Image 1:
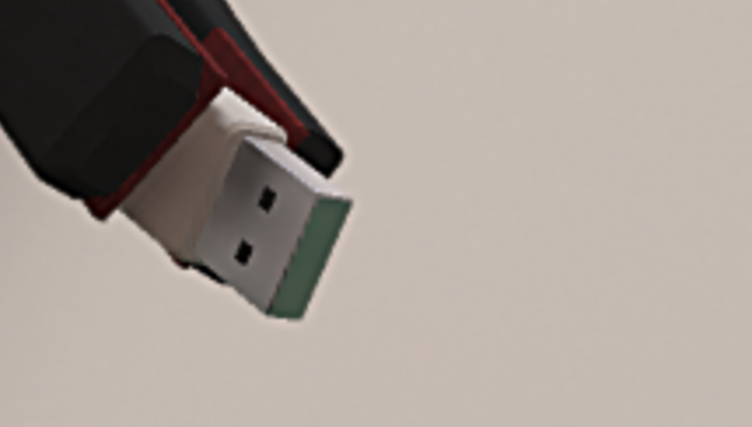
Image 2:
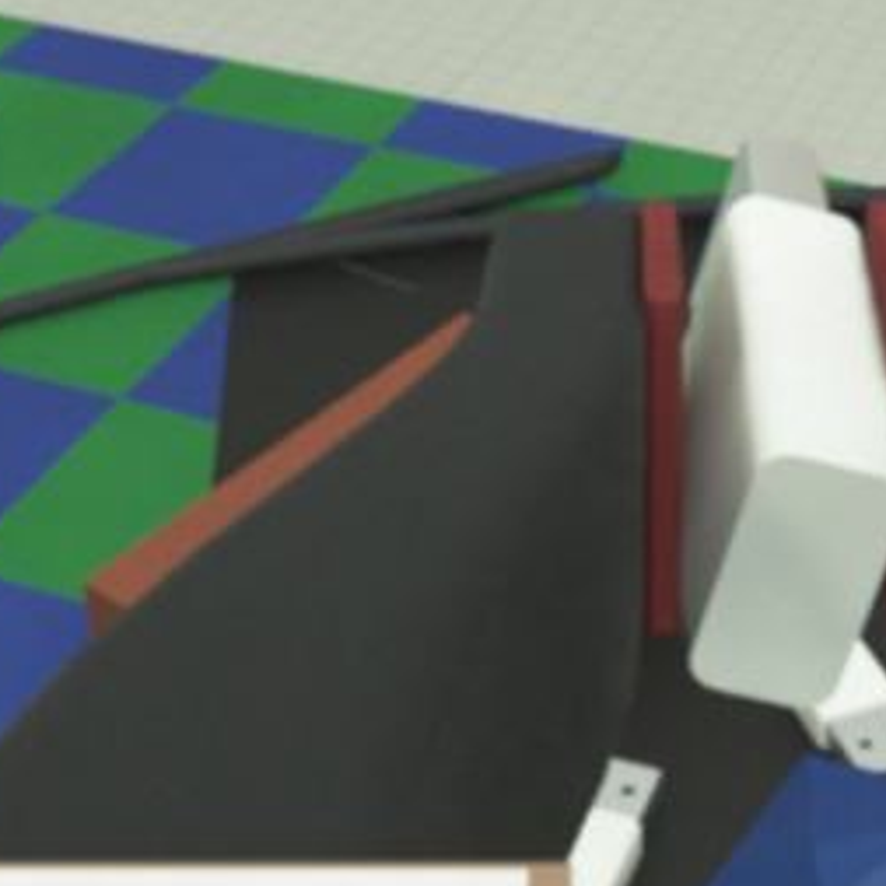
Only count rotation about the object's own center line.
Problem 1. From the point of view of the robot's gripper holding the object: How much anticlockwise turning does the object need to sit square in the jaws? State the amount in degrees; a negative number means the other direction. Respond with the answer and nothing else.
+16
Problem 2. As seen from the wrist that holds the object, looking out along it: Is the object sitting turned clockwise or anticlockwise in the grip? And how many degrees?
16° clockwise
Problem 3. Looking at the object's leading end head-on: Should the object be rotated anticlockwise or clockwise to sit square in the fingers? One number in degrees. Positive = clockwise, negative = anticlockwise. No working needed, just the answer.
+16
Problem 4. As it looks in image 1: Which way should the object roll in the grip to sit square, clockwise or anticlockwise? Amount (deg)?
16° clockwise
